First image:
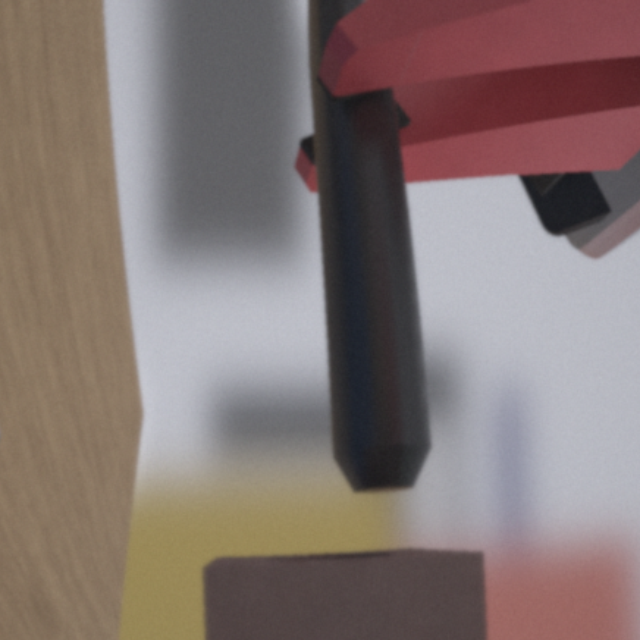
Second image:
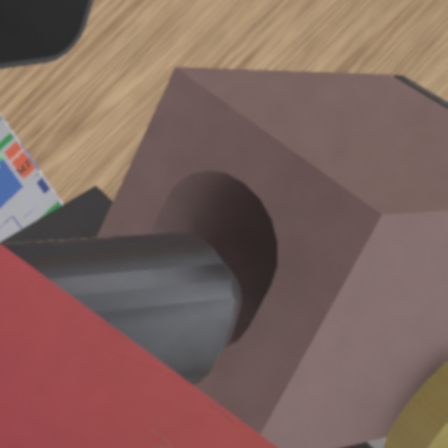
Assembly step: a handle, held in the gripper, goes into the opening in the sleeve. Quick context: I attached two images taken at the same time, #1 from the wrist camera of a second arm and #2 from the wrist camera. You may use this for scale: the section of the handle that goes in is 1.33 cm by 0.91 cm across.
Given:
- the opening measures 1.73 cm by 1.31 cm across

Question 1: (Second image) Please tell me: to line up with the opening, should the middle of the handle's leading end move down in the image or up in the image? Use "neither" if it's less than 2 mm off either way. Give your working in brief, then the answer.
Leading end at (210, 305), opening at (206, 259)
Gap along the axis ≈ 6.6 mm
Pushed straight in, it lands at (259, 299)
Its miss has a component of 45.3 px down in the image
Scale that way ≈ 11.46 px/mm
Offset = 45.3 / 11.46 = 4.0 mm
=> Up
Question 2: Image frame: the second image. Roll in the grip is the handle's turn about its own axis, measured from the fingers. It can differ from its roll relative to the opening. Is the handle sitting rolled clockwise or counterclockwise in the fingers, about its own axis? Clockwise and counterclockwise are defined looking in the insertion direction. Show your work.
Across its leading end, its midline runs from (198, 346) to (223, 263)
Square in the fingers, that would run from (194, 343) to (227, 266)
So it's rolled about 6° counterclockwise
=> Counterclockwise
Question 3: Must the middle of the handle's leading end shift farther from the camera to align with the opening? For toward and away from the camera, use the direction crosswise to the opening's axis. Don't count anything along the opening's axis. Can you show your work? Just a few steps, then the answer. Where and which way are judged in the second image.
The second image: leading end at (210, 305), opening at (206, 259)
The first image: leading end at (383, 490), opening at (327, 556)
Let g be the gap along the axis, d the offset away from the second image's camera, and s the offset downward in the second image
s ≈ 4.0 mm
In the second image it looks 0.4 mm out along the axis: 0.63 g + 0.78 d - 0.02 s = 0.4
In the first image it looks 6.7 mm out along the axis: 1.0 g - 0.03 d - 0.02 s = 6.7
Solving: g = 6.6 mm, d = -4.7 mm
=> Yes
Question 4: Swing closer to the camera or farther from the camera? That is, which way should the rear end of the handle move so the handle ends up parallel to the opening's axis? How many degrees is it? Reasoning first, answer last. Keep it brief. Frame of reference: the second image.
Leading end at (210, 305)
10 mm back along its center line: (130, 314)
If it were straight, that would be at (130, 314)
The difference has a component of 0.0 px closer to the camera
At about 9.19 px/mm, that's 0.0 / 9.19 = 0.0 mm
Its rear end leans asin(0.0 / 10) = 0° that way
=> 0°
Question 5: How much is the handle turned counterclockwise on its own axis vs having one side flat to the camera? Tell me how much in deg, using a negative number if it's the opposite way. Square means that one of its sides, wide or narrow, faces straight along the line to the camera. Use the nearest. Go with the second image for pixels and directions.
-35
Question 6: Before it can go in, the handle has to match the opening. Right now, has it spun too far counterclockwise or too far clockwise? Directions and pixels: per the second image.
counterclockwise
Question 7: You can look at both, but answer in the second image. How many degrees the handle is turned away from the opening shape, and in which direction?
10° counterclockwise
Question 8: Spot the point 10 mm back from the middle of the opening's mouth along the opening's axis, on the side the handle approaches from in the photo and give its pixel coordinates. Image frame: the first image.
(323, 461)
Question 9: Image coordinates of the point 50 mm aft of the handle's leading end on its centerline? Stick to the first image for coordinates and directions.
(350, 89)
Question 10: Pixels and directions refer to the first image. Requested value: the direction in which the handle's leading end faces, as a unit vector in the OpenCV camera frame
[0.04, 0.97, -0.25]
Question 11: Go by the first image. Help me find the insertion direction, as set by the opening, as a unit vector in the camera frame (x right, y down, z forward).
[0.04, 0.97, -0.25]
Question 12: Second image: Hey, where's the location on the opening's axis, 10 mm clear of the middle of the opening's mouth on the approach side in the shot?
(132, 265)
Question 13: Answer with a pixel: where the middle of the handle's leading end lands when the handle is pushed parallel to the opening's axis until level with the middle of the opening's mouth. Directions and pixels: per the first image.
(386, 553)
